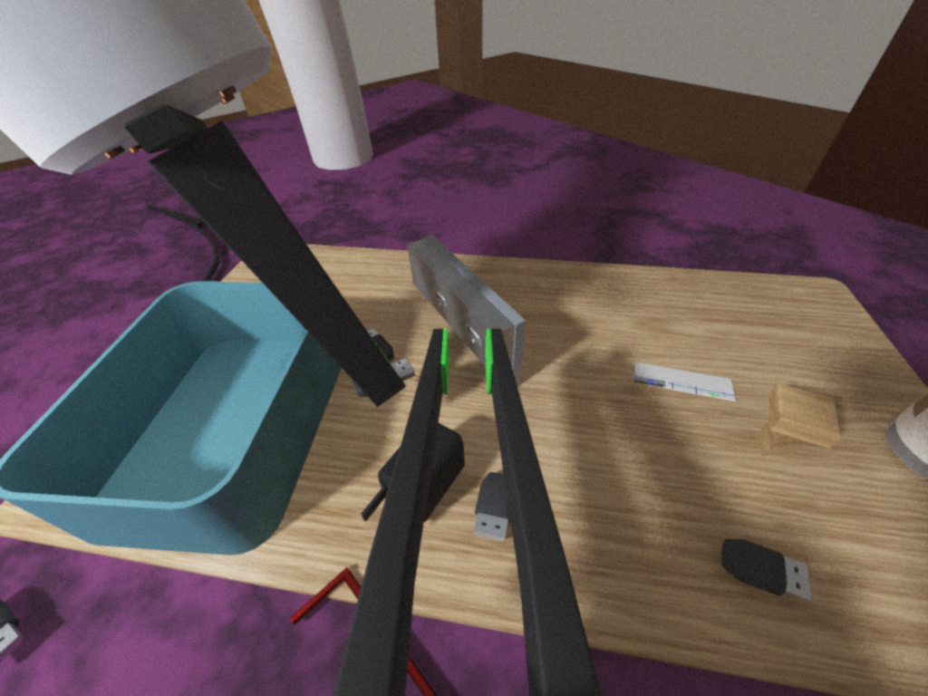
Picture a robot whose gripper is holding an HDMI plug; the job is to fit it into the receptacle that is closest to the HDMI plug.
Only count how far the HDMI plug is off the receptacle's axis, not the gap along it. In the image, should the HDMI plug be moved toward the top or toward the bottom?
Top
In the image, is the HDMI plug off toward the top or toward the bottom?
Bottom
